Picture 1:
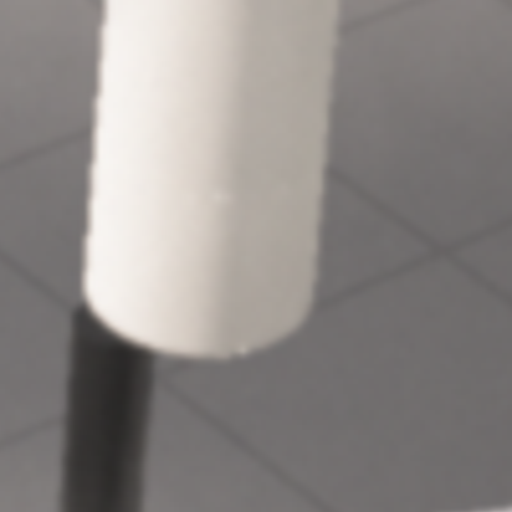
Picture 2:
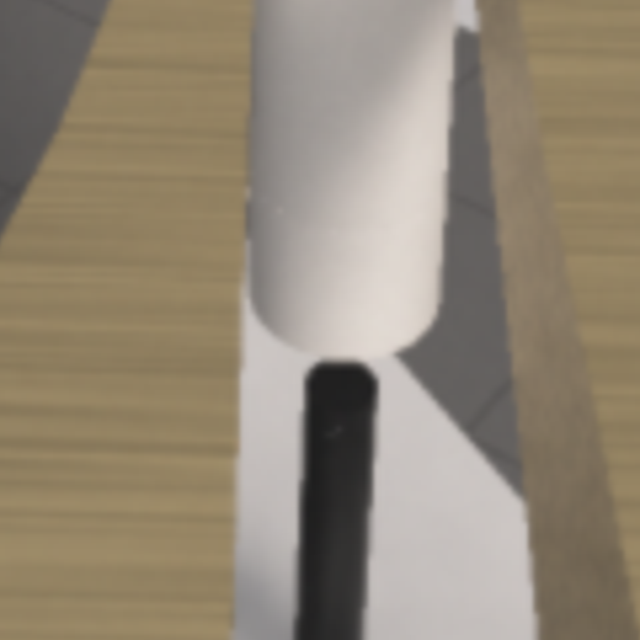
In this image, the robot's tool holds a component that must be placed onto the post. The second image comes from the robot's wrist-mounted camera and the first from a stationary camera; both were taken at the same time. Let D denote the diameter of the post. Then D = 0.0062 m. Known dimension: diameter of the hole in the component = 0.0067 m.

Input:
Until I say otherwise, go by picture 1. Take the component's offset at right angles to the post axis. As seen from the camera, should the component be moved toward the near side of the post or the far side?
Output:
far

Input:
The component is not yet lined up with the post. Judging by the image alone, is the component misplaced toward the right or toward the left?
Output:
Toward the right

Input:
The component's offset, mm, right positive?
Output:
6.0 mm

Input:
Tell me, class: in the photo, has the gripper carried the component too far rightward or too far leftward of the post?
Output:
It has carried it too far rightward.
